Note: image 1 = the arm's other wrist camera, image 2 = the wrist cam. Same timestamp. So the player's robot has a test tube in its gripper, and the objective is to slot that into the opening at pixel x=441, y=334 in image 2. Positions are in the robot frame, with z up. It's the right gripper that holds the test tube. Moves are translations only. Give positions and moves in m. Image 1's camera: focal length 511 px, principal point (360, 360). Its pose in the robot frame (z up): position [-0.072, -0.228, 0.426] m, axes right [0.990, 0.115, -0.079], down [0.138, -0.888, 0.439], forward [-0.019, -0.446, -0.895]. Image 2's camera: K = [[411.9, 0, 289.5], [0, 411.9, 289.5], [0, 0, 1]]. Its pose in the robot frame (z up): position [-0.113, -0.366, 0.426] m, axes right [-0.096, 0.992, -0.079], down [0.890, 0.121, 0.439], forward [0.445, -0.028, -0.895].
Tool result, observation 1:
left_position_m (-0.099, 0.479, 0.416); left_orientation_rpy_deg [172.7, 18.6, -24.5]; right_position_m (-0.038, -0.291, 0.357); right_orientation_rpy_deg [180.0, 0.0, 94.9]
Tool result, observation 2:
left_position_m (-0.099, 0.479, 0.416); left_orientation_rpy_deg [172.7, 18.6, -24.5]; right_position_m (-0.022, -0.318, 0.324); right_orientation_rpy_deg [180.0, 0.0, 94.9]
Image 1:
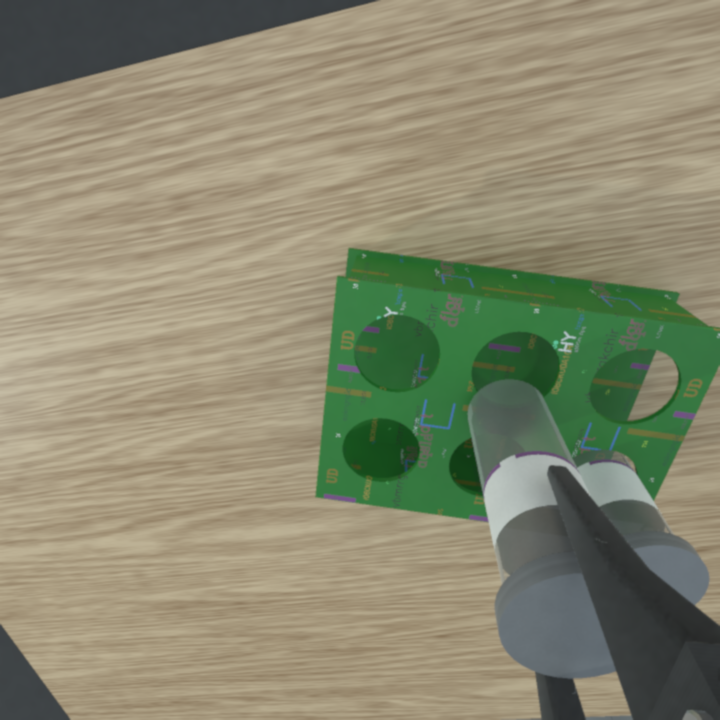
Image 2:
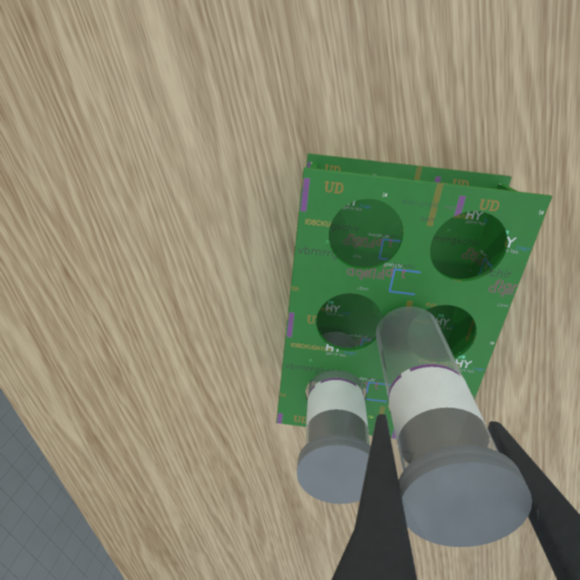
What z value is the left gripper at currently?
0.416 m

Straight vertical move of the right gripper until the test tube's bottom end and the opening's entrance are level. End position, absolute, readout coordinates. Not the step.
(-0.022, -0.318, 0.323)

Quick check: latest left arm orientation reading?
[172.7, 18.6, -24.5]
